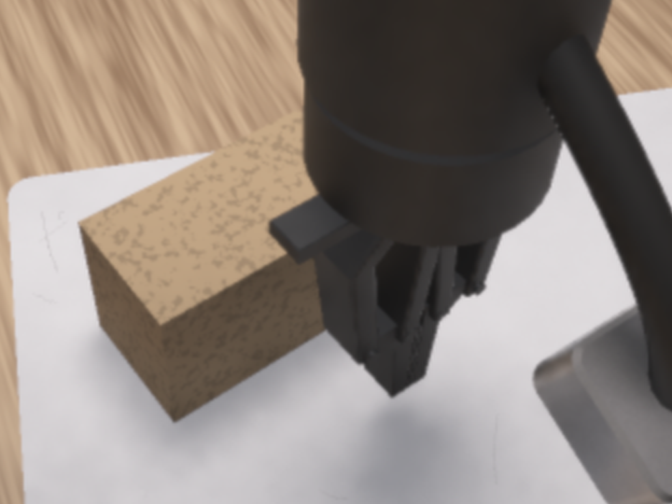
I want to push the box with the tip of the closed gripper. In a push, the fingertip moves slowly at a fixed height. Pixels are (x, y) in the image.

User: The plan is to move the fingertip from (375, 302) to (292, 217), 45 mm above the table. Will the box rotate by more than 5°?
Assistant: Yes
